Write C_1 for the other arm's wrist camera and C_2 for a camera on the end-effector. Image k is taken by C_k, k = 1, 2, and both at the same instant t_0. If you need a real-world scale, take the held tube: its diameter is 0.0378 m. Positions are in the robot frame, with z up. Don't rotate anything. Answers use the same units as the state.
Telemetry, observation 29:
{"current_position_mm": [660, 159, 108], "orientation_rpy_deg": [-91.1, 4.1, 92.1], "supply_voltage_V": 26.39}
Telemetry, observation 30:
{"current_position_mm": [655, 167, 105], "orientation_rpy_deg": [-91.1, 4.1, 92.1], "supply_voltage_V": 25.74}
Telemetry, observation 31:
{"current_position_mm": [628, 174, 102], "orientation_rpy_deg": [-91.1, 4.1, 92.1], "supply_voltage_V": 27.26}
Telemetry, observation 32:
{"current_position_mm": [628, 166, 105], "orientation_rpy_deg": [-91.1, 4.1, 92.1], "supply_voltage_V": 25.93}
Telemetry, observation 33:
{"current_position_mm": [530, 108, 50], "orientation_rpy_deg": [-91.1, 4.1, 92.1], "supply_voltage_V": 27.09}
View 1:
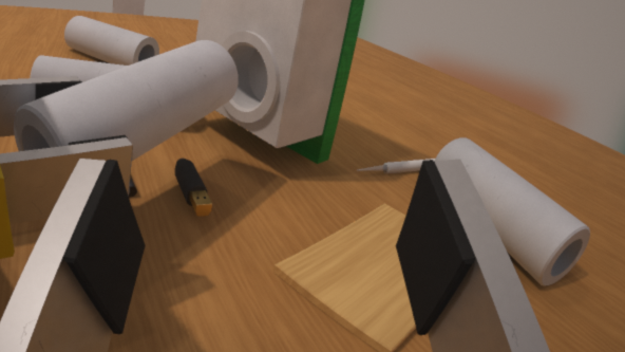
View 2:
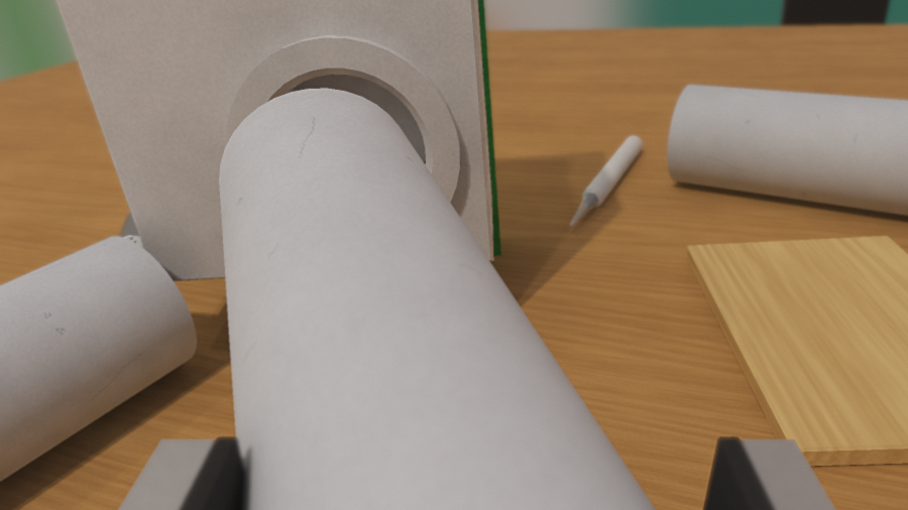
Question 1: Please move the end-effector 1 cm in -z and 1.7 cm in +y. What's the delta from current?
[0, 17, -10]

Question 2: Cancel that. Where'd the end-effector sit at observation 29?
[660, 159, 108]

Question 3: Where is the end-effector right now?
[530, 108, 50]
